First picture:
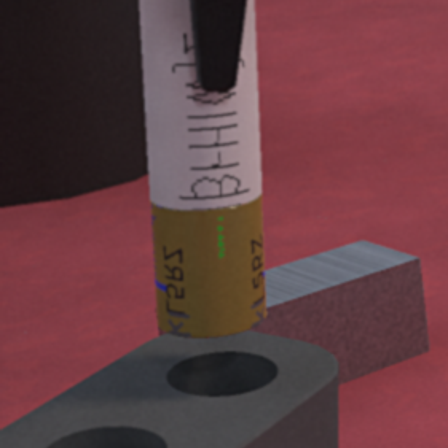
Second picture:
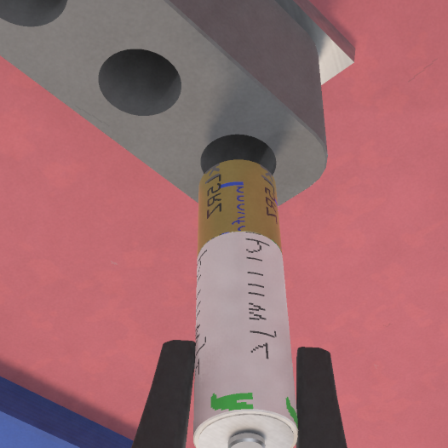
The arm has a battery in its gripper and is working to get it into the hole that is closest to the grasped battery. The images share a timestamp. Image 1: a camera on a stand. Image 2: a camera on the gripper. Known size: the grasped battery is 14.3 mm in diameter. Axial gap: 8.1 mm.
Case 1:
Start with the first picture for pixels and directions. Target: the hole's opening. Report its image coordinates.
(222, 373)
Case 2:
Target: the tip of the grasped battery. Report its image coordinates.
(212, 320)
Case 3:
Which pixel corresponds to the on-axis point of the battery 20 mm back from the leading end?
(205, 180)
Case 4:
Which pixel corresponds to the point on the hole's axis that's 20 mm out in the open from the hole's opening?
(221, 237)
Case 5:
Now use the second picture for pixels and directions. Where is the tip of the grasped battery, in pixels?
(237, 187)
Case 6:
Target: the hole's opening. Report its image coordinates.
(238, 163)
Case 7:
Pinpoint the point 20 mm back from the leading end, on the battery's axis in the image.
(240, 270)
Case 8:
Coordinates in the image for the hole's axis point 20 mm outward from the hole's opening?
(235, 240)
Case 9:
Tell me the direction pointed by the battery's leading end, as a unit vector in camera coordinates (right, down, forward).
[-0.05, -0.64, 0.77]
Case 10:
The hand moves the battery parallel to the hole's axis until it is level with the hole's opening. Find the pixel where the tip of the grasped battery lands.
(238, 158)
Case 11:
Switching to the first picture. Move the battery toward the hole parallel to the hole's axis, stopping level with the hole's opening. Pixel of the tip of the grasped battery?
(213, 374)
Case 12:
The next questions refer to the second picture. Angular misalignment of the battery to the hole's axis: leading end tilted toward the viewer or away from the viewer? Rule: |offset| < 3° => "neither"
neither
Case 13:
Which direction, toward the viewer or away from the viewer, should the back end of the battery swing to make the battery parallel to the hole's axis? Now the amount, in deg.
1.1° away
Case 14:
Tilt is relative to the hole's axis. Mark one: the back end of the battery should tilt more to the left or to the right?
left
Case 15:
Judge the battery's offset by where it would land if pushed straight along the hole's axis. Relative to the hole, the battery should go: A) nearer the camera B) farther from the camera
B
